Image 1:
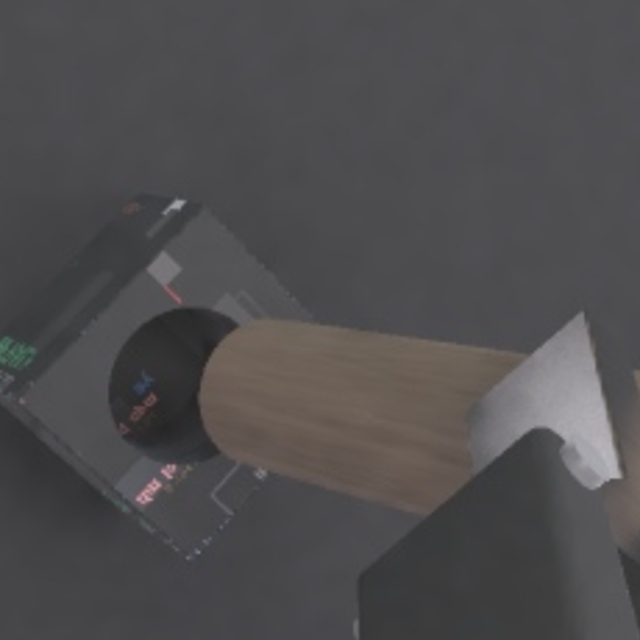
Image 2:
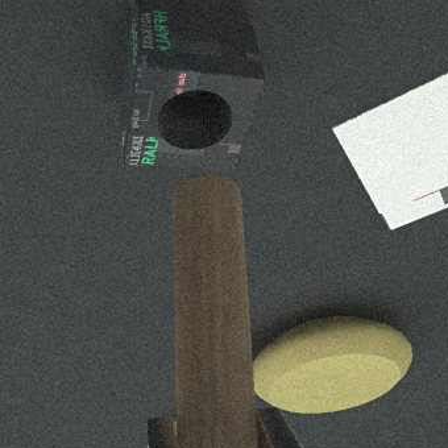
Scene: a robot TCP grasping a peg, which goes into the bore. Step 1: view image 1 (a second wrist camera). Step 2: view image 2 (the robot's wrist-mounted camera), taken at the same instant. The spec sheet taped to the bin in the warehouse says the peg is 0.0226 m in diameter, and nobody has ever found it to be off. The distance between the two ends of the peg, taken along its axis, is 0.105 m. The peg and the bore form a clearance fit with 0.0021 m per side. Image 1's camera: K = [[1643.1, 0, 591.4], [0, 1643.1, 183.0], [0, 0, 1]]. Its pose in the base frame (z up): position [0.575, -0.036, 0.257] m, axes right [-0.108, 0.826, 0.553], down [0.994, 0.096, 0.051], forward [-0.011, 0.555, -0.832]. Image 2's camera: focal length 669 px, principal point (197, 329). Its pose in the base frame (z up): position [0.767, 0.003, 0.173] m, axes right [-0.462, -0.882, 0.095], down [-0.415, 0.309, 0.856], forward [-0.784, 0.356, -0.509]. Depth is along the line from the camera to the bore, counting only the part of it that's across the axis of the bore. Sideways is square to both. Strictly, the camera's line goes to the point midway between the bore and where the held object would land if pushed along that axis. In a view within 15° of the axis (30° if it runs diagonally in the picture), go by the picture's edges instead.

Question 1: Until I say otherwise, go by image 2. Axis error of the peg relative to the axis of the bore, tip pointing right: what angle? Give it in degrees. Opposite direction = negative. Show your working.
Tip at (207, 193)
50 mm back along its center line: (212, 328)
If it were straight, that would be at (224, 320)
The difference has a component of 12.8 px left
At about 3.36 px/mm, that's 12.8 / 3.36 = 3.8 mm
Its tail end leans asin(3.8 / 50) = 4° that way, so its tip points right
Answer: 4
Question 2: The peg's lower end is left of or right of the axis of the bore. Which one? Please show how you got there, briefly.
Tip at (207, 193), bore at (194, 121)
Gap along the axis ≈ 30.2 mm
Pushed straight in, it lands at (198, 129)
Its miss has a component of 2.3 px right
Scale that way ≈ 2.83 px/mm
Offset = 2.3 / 2.83 = 0.8 mm
Answer: Right
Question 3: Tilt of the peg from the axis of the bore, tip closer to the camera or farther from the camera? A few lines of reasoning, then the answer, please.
If it were straight, the peg would be seen about 48° from end-on
It's seen about 53° from end-on
Its tail end leans 53 - 48 = 5° farther from the camera, so its tip points closer to the camera
Answer: Closer
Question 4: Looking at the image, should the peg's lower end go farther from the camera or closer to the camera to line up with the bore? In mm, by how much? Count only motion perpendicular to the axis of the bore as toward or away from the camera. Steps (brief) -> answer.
Image 2: tip at (207, 193), bore at (194, 121)
Image 1: tip at (263, 391), bore at (187, 386)
Let g be the gap along the axis, d the offset away from image 2's camera, and s the offset to the right in image 2
s ≈ 0.8 mm
In image 2 it looks 23.2 mm out along the axis: 0.67 g + 0.74 d = 23.2
In image 1 it looks -3.9 mm across the axis (down is positive): -1.0 d - 0.02 s = -3.9
Solving: g = 30.3 mm, d = 3.9 mm
Answer: 3.9 mm closer
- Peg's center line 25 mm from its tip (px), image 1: (349, 409)
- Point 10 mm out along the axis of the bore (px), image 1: (209, 395)
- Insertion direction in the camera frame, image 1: [-0.55, -0.05, 0.83]
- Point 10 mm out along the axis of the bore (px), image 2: (197, 141)
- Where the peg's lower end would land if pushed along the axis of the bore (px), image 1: (194, 363)
